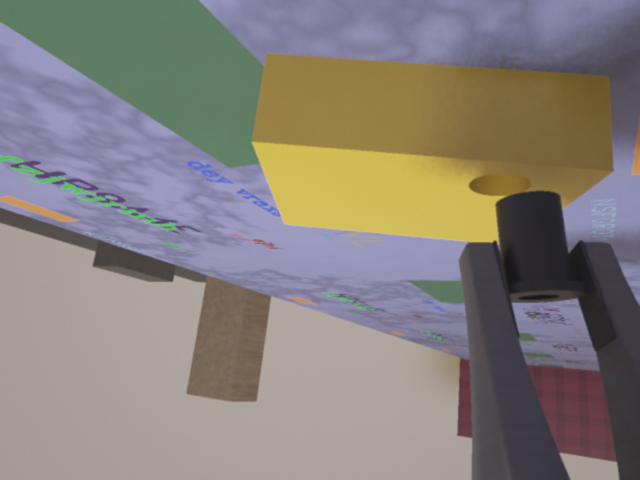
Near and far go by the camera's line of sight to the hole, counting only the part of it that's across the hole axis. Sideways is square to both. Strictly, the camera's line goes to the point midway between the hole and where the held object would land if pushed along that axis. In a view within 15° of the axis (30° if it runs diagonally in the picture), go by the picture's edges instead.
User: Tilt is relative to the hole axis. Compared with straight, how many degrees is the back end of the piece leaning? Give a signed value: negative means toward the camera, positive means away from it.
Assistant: +2.3°
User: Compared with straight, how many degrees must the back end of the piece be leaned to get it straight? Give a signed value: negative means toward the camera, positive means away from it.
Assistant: -2.3°
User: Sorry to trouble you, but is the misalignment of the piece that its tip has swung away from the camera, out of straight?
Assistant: No
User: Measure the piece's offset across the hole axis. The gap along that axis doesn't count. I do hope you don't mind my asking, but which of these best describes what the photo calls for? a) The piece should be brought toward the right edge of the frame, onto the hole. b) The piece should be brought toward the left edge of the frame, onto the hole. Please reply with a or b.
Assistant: b
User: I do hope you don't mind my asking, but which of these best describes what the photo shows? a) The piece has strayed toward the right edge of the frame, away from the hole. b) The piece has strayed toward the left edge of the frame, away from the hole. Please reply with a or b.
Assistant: a
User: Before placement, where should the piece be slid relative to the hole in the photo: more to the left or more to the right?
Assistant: It should be slid more to the left.
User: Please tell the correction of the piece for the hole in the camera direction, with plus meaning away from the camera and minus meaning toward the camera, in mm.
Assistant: +10 mm
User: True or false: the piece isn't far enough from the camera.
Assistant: True
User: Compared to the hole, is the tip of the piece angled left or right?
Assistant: Left.
